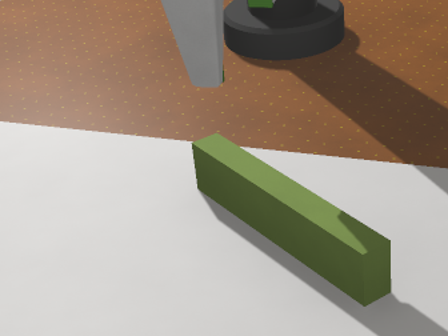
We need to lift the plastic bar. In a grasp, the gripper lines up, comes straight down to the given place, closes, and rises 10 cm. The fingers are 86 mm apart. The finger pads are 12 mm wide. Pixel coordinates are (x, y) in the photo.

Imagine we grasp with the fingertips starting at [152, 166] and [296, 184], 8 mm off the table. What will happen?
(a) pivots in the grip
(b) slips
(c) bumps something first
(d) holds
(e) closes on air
b
